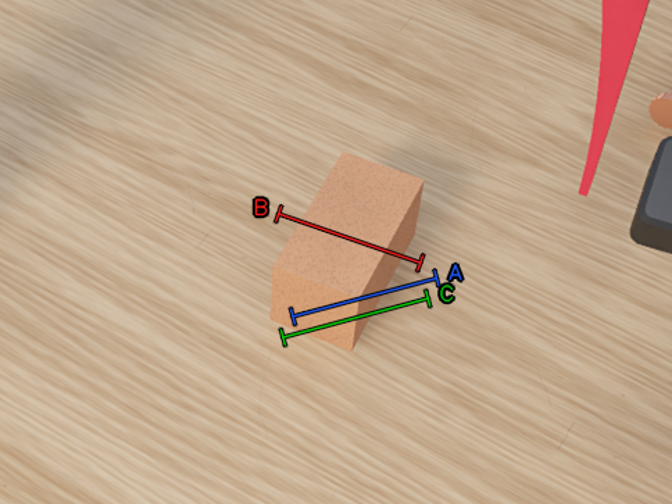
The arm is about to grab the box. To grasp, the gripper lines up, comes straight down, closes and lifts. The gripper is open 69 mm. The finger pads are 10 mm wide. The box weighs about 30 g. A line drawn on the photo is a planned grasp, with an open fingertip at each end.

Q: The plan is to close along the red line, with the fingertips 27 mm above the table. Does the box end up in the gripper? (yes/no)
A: yes
